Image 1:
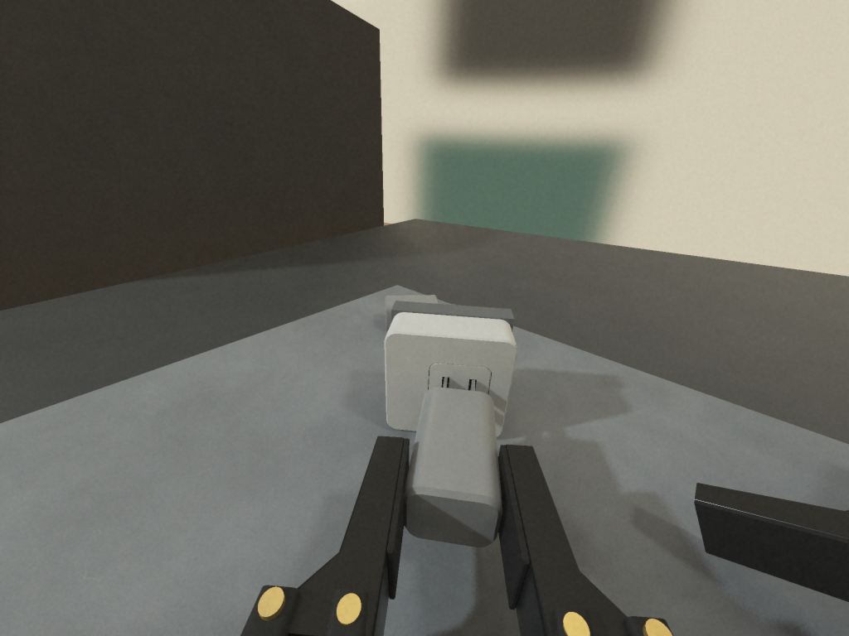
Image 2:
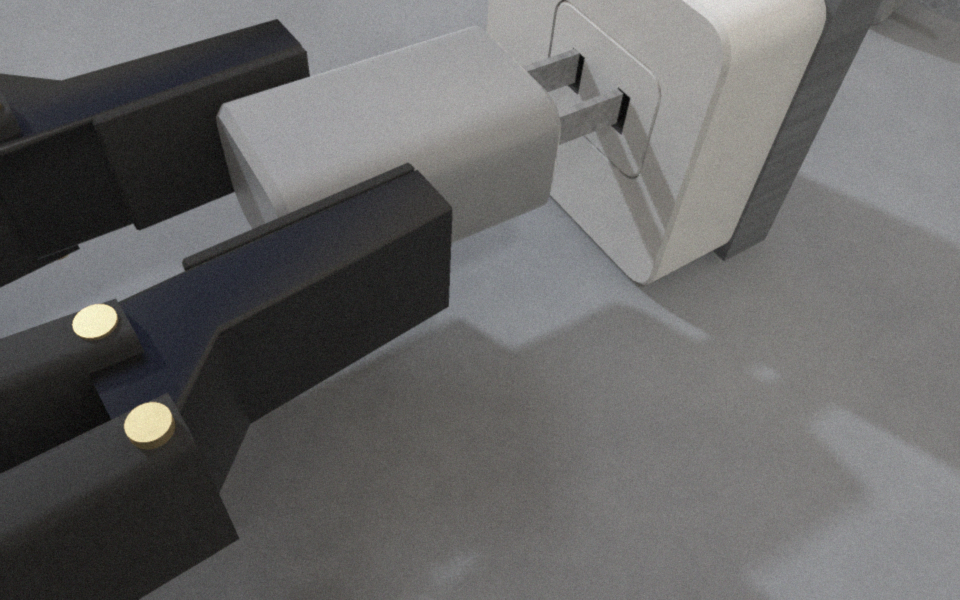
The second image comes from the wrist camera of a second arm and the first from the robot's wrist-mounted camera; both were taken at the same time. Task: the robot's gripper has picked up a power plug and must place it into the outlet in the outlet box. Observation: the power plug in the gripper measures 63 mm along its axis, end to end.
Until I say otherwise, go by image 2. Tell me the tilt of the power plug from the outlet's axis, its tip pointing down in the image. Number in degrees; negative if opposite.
1
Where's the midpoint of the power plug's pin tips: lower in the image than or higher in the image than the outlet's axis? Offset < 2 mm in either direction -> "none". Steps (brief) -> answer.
Tip at (597, 85), outlet at (597, 91)
Gap along the axis ≈ 0.4 mm
Pushed straight in, it lands at (598, 84)
Its miss has a component of 5.8 px up in the image
Scale that way ≈ 5.74 px/mm
Offset = 5.8 / 5.74 = 1.0 mm
Final answer: none
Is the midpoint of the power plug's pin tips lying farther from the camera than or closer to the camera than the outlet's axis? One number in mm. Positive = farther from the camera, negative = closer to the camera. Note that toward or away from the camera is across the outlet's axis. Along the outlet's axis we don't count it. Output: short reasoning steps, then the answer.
Image 2: tip at (597, 85), outlet at (597, 91)
Image 1: tip at (459, 383), outlet at (458, 385)
Let g be the gap along the axis, d the offset away from image 2's camera, and s the offset downward in image 2
s ≈ -1.0 mm
In image 2 it looks -0.3 mm out along the axis: 0.82 g + 0.57 d = -0.3
In image 1 it looks 0.2 mm across the axis (right is positive): -0.74 d + 0.68 s = 0.2
Solving: g = 0.5 mm, d = -1.2 mm
Final answer: -1.2
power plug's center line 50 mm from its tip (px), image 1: (452, 479)
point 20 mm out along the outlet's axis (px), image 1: (458, 415)
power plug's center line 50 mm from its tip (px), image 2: (337, 179)
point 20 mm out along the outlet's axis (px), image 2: (504, 128)
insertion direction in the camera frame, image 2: [0.83, -0.41, 0.37]
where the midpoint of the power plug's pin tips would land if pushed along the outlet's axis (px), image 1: (459, 382)
